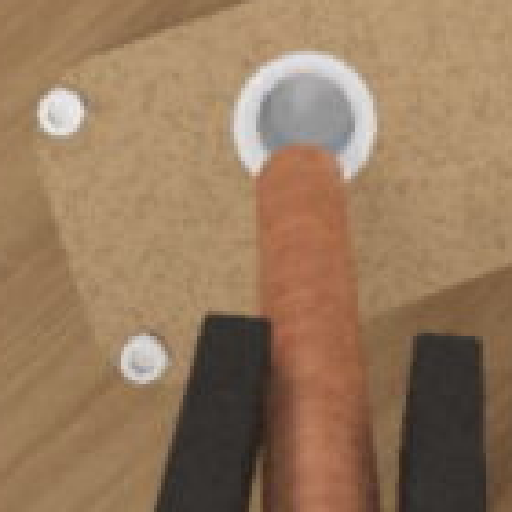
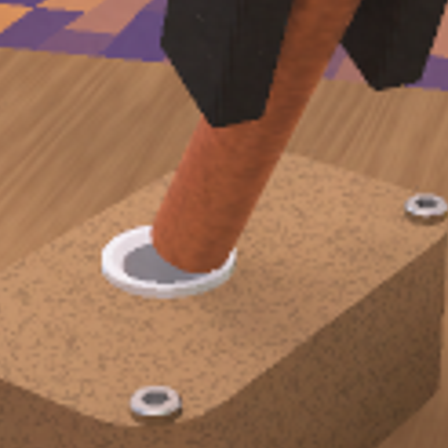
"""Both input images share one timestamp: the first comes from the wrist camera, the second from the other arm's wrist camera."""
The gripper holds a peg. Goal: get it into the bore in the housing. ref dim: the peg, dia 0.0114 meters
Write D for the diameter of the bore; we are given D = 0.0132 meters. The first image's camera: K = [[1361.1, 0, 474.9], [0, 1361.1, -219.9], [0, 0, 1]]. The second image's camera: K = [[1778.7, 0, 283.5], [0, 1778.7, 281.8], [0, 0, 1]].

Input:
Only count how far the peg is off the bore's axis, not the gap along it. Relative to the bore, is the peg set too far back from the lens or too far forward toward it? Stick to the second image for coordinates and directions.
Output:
Too far forward toward the lens, 5.4 mm.
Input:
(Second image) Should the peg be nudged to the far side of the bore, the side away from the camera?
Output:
Yes
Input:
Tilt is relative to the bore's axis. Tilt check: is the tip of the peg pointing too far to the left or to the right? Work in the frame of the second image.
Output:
left
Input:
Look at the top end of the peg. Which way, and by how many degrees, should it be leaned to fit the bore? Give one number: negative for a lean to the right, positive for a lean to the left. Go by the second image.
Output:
+19°
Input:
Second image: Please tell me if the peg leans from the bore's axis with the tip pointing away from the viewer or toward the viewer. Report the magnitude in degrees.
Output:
away, 20 degrees
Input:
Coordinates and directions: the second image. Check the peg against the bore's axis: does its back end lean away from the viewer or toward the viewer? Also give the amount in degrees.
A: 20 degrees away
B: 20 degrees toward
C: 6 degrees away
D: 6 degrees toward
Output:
B
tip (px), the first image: [300, 179]
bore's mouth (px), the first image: [304, 124]
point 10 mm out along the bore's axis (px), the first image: [299, 139]
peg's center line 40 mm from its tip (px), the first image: [316, 434]
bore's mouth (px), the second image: [168, 255]
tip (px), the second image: [190, 241]
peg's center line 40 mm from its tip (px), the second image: [293, 27]
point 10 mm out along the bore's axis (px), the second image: [166, 191]
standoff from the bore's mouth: 5.0 mm
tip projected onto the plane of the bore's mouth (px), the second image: [191, 273]
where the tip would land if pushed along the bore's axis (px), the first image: [302, 171]
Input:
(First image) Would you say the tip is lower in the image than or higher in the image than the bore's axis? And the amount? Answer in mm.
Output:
lower, 6.2 mm
